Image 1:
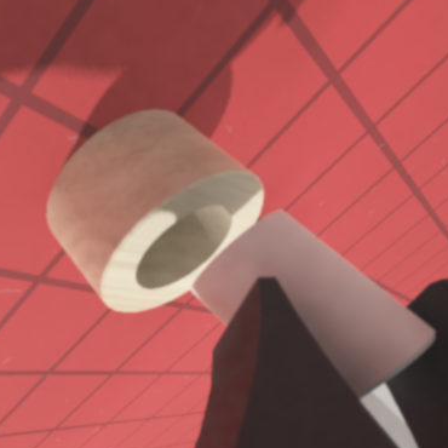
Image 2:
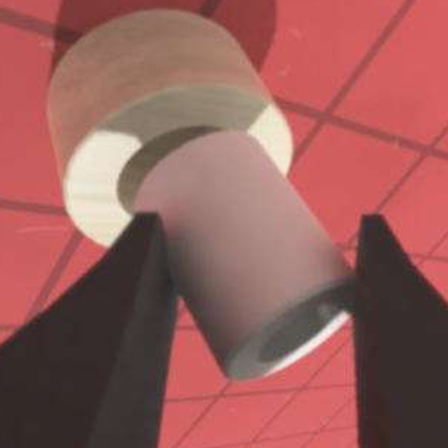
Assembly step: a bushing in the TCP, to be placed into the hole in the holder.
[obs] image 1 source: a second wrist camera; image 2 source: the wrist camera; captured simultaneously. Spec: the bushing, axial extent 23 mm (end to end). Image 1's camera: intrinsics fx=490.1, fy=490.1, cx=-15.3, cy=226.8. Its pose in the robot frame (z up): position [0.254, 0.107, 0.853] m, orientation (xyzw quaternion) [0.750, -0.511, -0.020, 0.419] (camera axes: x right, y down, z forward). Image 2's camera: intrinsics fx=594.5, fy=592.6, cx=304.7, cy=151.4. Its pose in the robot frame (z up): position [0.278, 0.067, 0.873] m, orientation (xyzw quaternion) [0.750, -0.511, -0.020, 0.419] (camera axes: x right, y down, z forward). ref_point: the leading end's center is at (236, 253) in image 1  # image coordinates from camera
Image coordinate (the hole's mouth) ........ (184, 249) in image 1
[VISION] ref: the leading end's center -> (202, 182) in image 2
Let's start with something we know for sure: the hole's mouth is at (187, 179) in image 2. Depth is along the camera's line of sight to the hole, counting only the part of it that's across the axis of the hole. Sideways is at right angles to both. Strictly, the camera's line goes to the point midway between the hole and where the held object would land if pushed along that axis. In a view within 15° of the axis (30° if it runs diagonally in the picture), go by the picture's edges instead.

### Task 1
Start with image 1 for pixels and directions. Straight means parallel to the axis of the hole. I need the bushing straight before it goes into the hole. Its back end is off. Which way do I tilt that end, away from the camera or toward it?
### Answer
Toward the camera.
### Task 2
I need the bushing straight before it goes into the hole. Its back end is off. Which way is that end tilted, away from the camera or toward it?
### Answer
Away from the camera.
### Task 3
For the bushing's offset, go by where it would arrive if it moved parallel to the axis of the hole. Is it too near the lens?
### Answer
Yes
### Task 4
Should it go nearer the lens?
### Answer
No
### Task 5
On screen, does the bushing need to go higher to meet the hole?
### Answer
No
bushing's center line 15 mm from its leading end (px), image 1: (323, 331)
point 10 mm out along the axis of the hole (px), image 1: (225, 292)
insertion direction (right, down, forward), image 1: [-0.40, -0.65, 0.65]
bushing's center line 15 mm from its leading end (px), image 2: (262, 277)
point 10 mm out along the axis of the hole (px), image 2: (207, 231)
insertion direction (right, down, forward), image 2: [-0.40, -0.65, 0.65]
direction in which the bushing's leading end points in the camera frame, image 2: [-0.53, -0.68, 0.50]
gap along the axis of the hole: 8 mm
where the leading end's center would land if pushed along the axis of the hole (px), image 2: (185, 142)
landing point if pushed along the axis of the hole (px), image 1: (200, 219)
